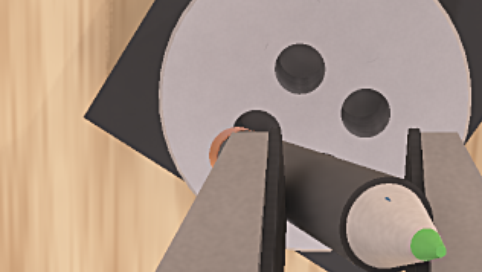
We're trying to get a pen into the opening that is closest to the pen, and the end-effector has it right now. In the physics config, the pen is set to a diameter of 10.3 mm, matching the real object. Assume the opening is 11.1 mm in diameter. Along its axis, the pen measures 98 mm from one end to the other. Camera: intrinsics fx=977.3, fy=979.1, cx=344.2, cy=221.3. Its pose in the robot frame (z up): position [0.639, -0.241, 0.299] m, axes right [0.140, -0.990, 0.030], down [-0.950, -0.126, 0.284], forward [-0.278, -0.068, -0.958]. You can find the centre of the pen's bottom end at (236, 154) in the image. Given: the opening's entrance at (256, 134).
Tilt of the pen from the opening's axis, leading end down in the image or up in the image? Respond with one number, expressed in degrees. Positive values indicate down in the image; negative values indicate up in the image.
7
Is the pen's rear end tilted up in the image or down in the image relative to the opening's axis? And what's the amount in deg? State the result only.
Up, 7°
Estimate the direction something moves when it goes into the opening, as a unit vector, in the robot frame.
[0.00, 0.00, -1.00]
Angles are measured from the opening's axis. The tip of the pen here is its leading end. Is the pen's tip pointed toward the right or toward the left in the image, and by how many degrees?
Toward the left, 15°
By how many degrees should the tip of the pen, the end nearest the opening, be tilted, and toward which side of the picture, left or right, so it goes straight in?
15° to the right
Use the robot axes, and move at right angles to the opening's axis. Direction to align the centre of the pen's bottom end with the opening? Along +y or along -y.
-y
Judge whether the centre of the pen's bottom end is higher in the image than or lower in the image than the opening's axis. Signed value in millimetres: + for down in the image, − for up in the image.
-4.2
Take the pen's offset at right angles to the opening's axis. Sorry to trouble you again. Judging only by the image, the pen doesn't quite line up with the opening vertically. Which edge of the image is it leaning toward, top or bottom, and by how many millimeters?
Top, 4.2 mm
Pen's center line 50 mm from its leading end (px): (304, 186)
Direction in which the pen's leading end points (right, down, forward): [-0.29, -0.15, 0.94]
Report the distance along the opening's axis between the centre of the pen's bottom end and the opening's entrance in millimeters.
Unclear from nearly end-on: probably 35 to 58 mm. A side view would settle it.
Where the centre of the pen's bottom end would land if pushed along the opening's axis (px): (249, 116)
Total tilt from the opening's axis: 17°
